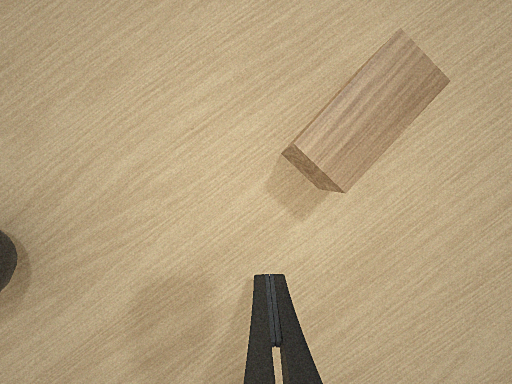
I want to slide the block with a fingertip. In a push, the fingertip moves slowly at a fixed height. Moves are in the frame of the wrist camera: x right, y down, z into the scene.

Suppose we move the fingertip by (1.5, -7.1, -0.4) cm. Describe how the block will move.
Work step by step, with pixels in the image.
The push goes from (268, 277) to (301, 129).
In the image, it goes mostly up.
The center of mass is at (352, 122). Projected to the push's height, it's at (346, 125).
The push's line passes left of the center of mass.
Pushing up, left of the center of mass, turns it clockwise.
Answer: It slides, and turns clockwise by about 20° (seen from above).

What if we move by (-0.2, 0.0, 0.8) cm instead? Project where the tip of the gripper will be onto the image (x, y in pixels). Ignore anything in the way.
(264, 271)

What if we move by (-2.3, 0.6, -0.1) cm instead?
(220, 290)
